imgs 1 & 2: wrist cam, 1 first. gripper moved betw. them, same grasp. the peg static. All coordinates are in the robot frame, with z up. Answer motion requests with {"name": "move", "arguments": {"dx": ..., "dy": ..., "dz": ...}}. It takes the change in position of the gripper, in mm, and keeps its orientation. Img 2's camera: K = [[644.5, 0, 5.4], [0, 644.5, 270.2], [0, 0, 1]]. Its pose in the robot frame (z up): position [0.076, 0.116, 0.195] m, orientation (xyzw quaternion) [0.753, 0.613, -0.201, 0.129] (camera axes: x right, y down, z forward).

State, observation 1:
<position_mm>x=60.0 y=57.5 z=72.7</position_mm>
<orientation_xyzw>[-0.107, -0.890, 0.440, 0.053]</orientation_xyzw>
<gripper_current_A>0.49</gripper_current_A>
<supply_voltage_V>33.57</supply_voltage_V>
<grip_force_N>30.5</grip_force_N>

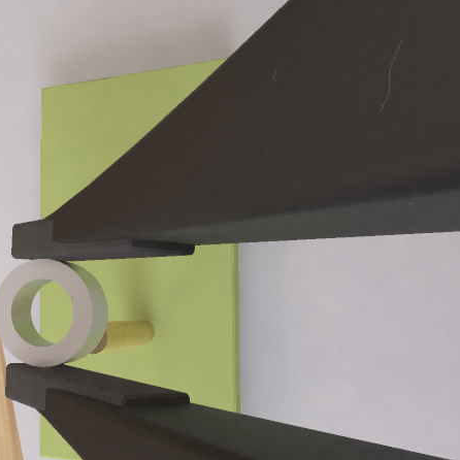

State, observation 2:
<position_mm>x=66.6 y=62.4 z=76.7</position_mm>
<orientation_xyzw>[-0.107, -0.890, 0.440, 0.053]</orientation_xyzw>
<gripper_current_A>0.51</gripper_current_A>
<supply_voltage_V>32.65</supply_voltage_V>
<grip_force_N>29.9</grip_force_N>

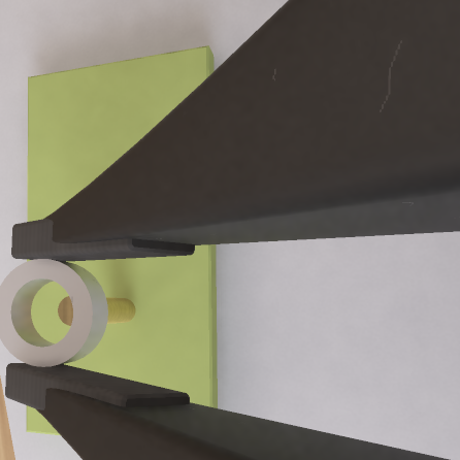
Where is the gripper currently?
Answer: x=66.6 y=62.4 z=76.7

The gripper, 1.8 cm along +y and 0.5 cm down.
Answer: {"name": "move", "arguments": {"dx": 0.0, "dy": 18.0, "dz": -5.0}}
